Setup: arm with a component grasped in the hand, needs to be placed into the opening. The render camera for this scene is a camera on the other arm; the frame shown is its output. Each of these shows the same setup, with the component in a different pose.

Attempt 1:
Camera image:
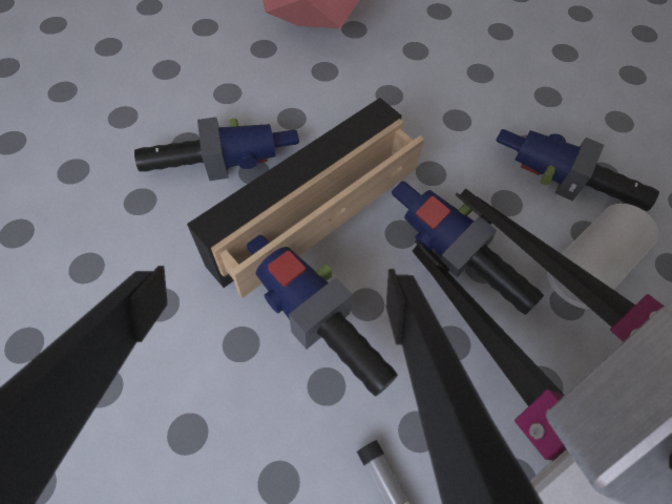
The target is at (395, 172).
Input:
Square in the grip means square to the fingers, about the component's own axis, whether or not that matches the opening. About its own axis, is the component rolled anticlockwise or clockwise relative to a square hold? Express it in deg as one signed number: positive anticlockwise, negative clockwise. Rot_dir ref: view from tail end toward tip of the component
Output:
-18

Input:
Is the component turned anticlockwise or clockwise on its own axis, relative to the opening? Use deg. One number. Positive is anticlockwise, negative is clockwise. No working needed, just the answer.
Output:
20

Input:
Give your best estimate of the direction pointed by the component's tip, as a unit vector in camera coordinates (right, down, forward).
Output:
[-0.69, -0.66, 0.28]

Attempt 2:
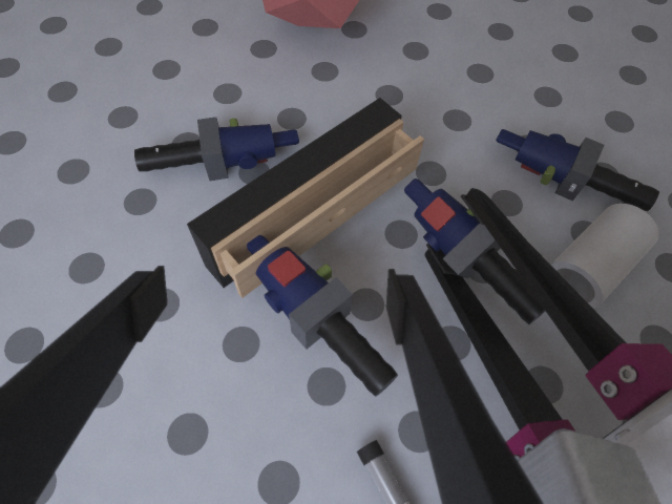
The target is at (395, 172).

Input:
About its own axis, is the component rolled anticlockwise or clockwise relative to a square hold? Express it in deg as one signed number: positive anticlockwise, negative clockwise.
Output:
-25

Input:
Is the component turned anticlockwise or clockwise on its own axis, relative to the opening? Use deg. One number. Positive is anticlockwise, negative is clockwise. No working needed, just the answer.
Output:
33

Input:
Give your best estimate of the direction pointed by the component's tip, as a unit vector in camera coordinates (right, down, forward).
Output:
[-0.59, -0.70, 0.39]

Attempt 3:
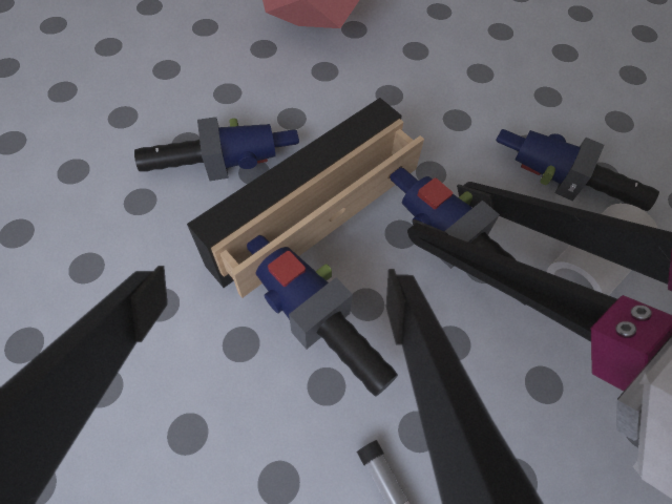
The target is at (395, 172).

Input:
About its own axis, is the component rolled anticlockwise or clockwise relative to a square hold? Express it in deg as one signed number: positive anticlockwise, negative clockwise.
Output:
0

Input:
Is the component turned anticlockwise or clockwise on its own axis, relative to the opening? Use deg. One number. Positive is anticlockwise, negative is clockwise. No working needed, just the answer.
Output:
0

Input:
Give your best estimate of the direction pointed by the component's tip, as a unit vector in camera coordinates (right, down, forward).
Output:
[-0.66, -0.67, 0.34]

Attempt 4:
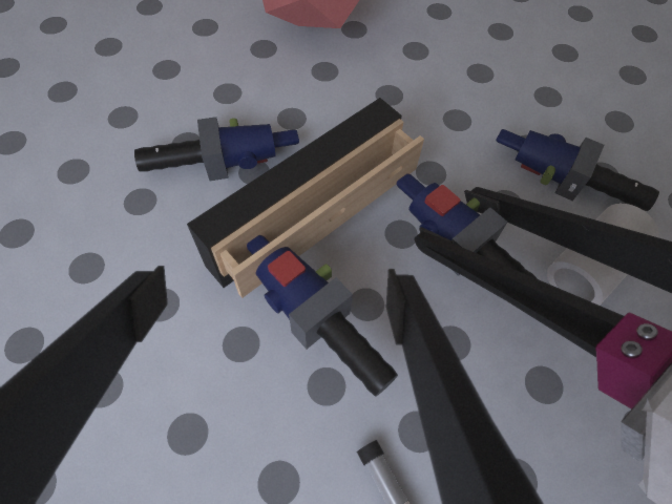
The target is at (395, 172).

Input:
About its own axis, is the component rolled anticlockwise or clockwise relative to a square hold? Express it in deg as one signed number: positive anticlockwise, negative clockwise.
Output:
-3

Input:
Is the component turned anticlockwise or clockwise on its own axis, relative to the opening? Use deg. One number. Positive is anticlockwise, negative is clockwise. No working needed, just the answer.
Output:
0

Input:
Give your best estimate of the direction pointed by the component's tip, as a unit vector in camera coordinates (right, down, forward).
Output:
[-0.66, -0.67, 0.34]

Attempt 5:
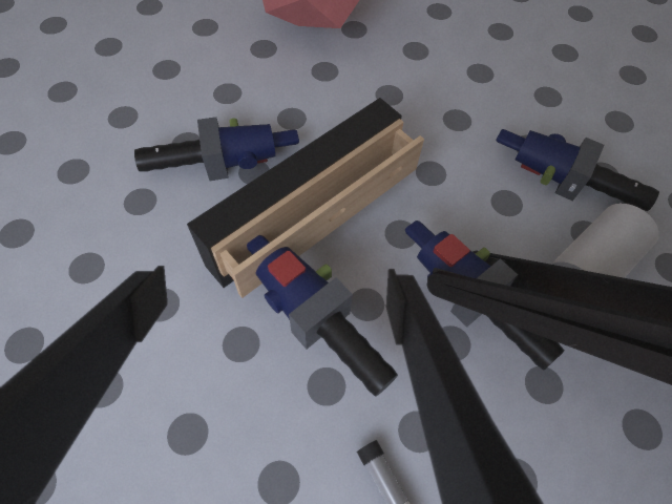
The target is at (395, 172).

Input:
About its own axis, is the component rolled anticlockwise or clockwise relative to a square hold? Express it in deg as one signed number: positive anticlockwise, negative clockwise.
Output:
31

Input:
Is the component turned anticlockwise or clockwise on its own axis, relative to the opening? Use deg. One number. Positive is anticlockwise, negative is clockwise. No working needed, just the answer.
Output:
0

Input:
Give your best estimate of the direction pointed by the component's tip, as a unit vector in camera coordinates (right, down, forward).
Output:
[-0.64, -0.67, 0.37]

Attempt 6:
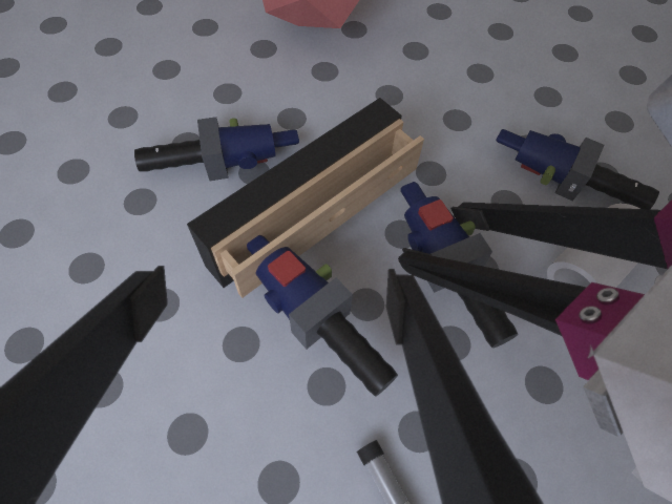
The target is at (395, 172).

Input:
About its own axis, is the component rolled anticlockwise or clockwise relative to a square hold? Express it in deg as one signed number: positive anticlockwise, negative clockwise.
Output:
0

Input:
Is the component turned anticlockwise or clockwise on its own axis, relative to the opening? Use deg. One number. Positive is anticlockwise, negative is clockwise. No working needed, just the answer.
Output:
3

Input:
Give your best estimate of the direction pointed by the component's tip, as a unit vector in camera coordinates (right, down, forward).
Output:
[-0.41, -0.81, 0.42]

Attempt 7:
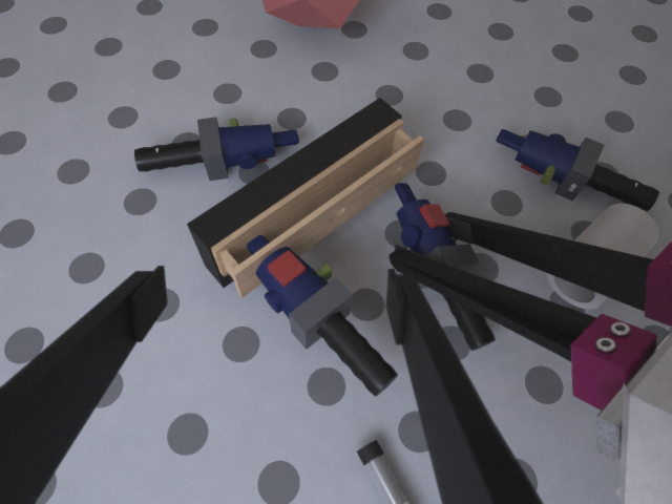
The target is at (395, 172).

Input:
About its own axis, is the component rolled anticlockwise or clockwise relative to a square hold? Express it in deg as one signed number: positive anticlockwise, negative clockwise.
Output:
-25

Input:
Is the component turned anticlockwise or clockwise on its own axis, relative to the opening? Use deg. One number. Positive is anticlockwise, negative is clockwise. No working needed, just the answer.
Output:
-32

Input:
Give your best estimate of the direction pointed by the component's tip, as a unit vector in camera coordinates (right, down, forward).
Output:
[-0.38, -0.86, 0.34]

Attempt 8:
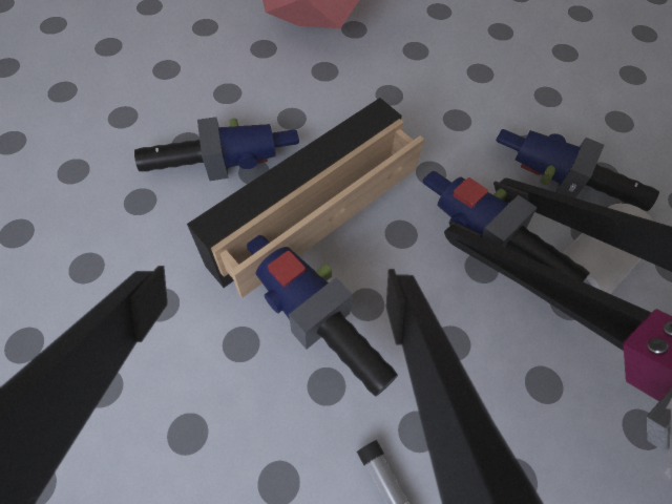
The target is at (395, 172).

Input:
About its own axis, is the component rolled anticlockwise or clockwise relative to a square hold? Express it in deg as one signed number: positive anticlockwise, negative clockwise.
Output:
-7

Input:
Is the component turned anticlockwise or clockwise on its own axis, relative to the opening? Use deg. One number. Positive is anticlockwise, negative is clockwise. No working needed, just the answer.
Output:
1

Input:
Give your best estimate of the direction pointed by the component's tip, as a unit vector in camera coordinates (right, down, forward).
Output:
[-0.70, -0.60, 0.39]
